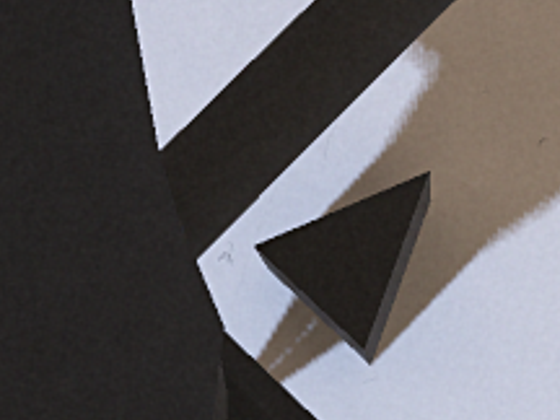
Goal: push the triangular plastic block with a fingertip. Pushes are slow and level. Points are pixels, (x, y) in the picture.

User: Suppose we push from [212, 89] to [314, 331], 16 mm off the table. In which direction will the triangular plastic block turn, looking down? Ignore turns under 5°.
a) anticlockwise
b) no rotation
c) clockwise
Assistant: a
